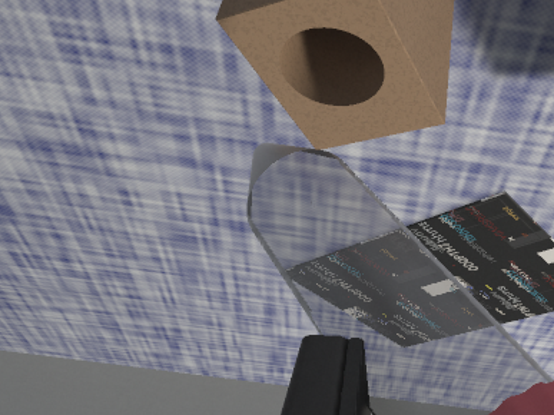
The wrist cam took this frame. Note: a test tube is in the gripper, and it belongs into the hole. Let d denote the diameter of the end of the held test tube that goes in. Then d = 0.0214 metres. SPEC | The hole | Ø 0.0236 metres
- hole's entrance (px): (331, 69)
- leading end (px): (265, 154)
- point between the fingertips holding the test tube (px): (486, 384)
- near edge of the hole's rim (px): (342, 30)
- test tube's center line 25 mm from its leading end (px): (314, 216)
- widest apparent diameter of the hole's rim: 107 px
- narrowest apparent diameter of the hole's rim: 76 px
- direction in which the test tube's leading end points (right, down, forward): [-0.52, -0.49, 0.70]
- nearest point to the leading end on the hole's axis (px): (314, 148)
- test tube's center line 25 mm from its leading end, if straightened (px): (236, 257)
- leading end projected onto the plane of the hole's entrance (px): (286, 75)
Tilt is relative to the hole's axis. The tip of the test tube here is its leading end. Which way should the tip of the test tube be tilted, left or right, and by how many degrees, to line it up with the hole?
Right, 28 degrees
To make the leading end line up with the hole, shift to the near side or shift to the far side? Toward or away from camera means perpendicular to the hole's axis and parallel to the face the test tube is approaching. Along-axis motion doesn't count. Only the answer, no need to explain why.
near side
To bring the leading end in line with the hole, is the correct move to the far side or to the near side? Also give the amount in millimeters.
near side, 6 mm
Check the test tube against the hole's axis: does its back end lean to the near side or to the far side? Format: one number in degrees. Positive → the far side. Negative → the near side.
-29
